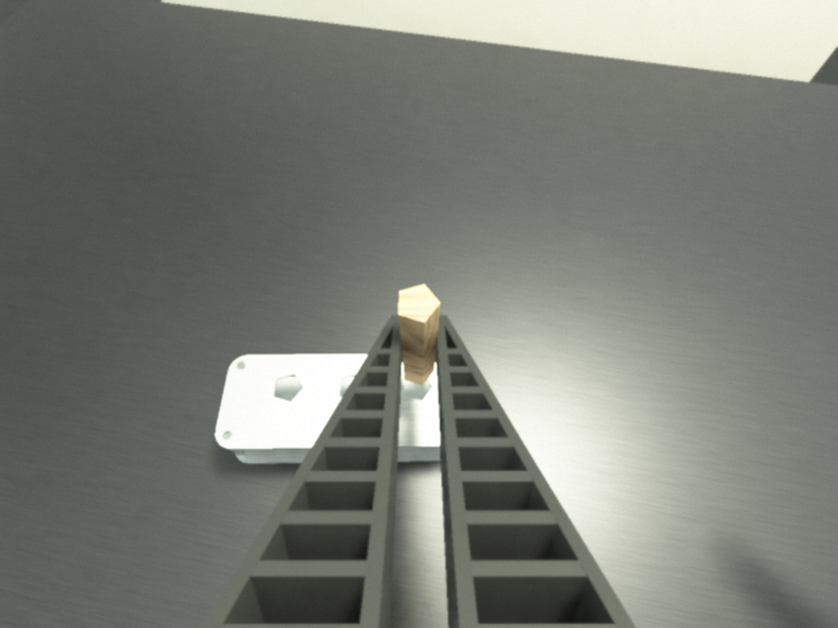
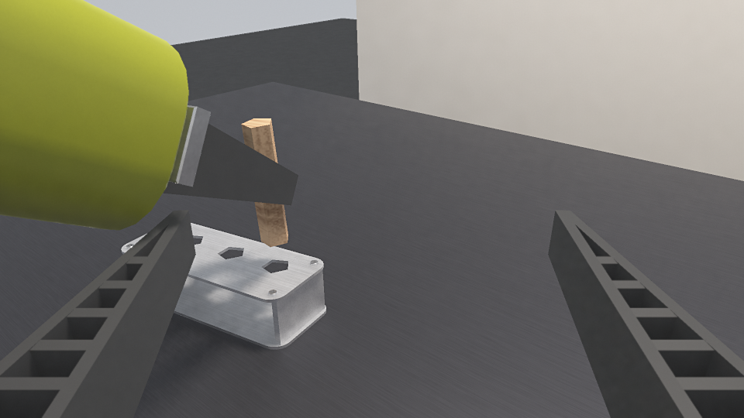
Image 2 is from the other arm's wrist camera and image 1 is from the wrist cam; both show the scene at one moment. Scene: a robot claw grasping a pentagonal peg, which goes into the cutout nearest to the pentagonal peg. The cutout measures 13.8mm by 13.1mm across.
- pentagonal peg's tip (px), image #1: [417, 370]
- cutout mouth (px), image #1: [417, 386]
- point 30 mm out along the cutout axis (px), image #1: [418, 357]
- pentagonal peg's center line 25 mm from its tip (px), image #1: [417, 347]
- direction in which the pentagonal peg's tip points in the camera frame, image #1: [0.00, 0.47, 0.88]
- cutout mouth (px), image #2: [276, 266]
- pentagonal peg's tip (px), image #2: [275, 239]
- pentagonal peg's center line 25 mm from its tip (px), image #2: [268, 193]
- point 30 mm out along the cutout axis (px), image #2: [270, 210]
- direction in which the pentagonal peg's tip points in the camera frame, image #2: [0.07, 0.90, 0.44]
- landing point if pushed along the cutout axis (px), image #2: [278, 264]
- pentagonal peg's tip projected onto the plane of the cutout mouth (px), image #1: [417, 383]
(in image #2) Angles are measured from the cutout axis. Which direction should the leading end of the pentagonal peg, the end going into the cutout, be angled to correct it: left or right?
left
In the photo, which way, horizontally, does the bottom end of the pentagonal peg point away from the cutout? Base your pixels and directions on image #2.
Right
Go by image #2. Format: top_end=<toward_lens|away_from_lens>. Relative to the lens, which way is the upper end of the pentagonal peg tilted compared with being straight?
top_end=toward_lens
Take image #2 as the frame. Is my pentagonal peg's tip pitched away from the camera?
Yes.
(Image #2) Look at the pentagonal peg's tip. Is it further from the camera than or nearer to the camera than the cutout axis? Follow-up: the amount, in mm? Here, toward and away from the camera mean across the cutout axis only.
1.2 mm further
